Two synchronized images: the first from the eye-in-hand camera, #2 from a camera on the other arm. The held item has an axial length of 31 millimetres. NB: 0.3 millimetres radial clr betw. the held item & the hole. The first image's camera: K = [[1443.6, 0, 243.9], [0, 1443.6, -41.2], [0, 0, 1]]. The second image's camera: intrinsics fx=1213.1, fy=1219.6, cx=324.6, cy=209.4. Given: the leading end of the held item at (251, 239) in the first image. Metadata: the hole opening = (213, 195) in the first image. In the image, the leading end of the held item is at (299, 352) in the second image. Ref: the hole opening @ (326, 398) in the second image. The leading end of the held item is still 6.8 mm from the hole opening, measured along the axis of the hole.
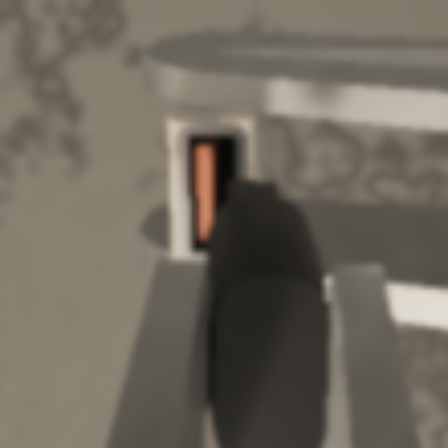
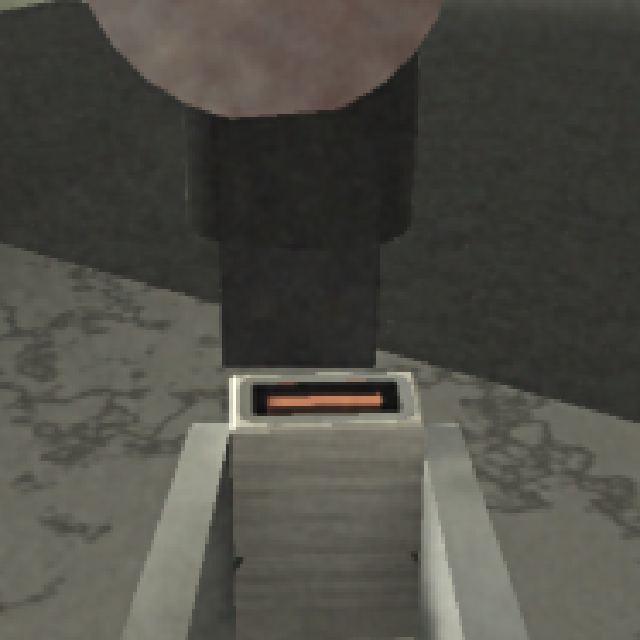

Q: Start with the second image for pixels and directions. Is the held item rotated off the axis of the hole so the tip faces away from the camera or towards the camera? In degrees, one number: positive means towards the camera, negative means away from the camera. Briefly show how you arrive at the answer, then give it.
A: If it were straight, the held item would be seen about 60° from end-on
It's seen about 55° from end-on
Its tail end leans 60 - 55 = 5° towards the camera, so its tip points away from the camera
Answer: -5
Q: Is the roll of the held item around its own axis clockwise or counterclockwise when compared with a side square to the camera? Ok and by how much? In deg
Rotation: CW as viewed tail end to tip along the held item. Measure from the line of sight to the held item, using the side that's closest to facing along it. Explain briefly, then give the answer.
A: Across its tip, its midline runs from (224, 352) to (375, 353)
Square to the camera, that would run from (224, 353) to (375, 352)
So it's rolled about 1° clockwise
Answer: Clockwise, 1 degree
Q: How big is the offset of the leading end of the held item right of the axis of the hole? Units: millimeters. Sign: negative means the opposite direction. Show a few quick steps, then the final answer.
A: Tip at (299, 352), hole at (326, 398)
Gap along the axis ≈ 6.8 mm
Pushed straight in, it lands at (299, 425)
Its miss has a component of 26.3 px left
Scale that way ≈ 12.01 px/mm
Offset = 26.3 / 12.01 = 2.2 mm
Answer: -2.2
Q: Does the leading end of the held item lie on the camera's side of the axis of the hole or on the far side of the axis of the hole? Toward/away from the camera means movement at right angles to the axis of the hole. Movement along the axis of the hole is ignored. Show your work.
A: The second image: tip at (299, 352), hole at (326, 398)
The first image: tip at (251, 239), hole at (213, 195)
Let g be the gap along the axis, d the offset away from the second image's camera, and s the offset to the right in the second image
s ≈ -2.2 mm
In the second image it looks 3.5 mm out along the axis: 0.84 g + 0.54 d + 0.01 s = 3.5
In the first image it looks 4.3 mm across the axis (right is positive): -0.99 d - 0.13 s = 4.3
Solving: g = 6.8 mm, d = -4.1 mm
Answer: Camera's side
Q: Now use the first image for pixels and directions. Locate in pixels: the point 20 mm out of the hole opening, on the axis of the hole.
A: (202, 264)
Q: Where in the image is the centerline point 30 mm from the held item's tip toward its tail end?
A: (271, 371)
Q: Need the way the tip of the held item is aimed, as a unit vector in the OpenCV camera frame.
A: [-0.05, -0.14, 0.99]
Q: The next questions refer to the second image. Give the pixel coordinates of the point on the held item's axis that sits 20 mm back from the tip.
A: (299, 121)
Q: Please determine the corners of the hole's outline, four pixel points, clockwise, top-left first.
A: (251, 383), (396, 380), (403, 413), (251, 417)
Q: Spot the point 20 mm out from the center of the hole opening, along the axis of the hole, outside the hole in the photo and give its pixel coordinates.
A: (328, 178)
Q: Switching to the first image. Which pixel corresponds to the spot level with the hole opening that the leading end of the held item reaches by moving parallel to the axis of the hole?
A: (252, 217)
